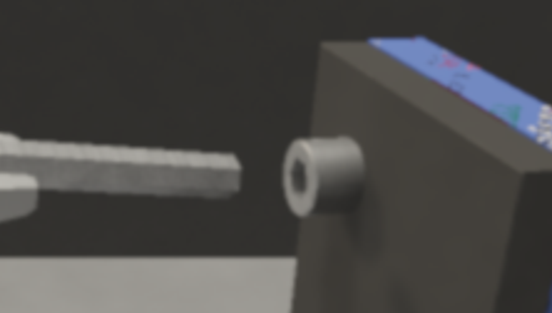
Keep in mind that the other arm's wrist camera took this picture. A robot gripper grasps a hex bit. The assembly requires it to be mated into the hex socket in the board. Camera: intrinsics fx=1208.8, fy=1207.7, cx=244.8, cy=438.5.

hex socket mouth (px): [298, 178]
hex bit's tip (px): [233, 177]
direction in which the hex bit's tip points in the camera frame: [0.90, -0.04, 0.43]
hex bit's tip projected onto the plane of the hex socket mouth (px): [299, 173]
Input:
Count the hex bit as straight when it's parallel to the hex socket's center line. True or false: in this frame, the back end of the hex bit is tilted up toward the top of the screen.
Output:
True
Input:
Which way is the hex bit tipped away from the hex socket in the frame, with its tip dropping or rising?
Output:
dropping
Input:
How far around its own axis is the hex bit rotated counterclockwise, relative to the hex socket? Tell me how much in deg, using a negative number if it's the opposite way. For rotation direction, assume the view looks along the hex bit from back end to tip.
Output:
-17.9
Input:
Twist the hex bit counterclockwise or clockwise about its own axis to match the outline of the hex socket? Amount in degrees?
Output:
counterclockwise, 17.9 degrees
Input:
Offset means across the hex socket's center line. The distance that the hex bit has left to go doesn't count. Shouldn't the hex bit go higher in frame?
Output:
No
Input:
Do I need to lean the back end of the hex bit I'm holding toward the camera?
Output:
No.
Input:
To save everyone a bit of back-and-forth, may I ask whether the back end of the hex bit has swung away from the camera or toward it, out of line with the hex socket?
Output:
Toward
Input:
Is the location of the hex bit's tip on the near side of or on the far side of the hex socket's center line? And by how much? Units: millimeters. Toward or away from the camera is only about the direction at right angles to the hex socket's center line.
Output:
near side, 0.4 mm
